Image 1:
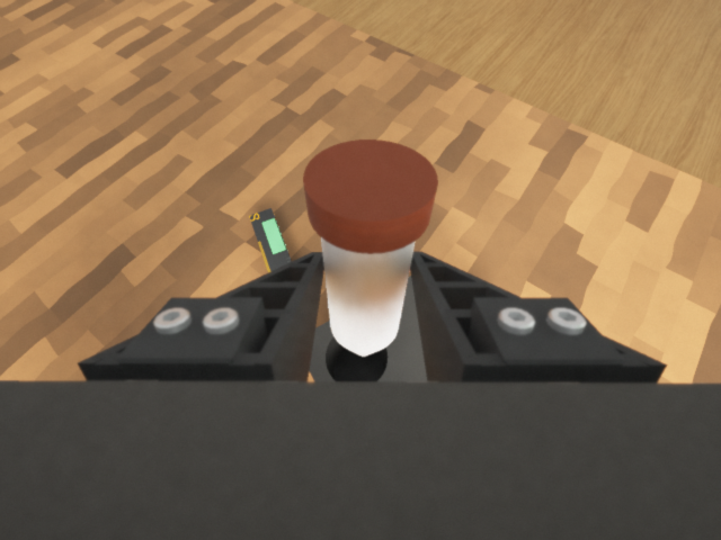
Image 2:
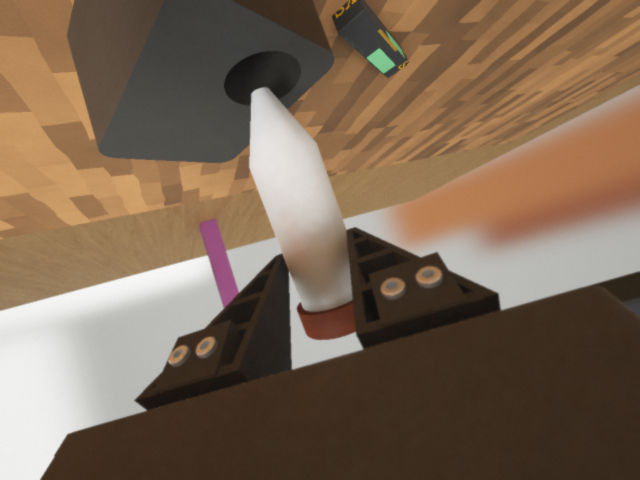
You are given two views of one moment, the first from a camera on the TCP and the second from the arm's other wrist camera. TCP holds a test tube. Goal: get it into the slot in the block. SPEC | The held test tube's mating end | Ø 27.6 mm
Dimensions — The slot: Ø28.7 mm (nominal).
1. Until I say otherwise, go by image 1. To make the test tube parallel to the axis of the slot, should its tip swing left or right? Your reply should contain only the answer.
right
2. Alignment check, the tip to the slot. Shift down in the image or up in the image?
down
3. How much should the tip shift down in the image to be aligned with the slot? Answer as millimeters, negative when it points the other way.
+3.3
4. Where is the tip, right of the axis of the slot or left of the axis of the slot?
right
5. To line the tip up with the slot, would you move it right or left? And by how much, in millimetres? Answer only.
3.2 mm left
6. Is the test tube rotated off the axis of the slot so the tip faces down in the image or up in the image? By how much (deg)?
14° down
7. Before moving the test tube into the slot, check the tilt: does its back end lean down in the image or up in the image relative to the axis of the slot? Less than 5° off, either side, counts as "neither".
up
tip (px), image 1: (363, 349)
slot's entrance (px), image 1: (356, 356)
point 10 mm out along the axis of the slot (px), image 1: (355, 352)
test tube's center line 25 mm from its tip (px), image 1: (364, 321)
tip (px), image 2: (260, 91)
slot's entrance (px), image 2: (263, 81)
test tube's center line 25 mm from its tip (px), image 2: (283, 156)
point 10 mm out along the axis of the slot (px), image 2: (272, 106)
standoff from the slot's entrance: 1.0 mm
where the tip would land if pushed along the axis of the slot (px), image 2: (259, 89)
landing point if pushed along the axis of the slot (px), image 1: (363, 349)
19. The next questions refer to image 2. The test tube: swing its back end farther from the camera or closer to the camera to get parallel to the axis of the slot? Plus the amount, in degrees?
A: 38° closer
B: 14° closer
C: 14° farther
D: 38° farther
B
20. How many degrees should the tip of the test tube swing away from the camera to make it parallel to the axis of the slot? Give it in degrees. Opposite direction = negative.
+14
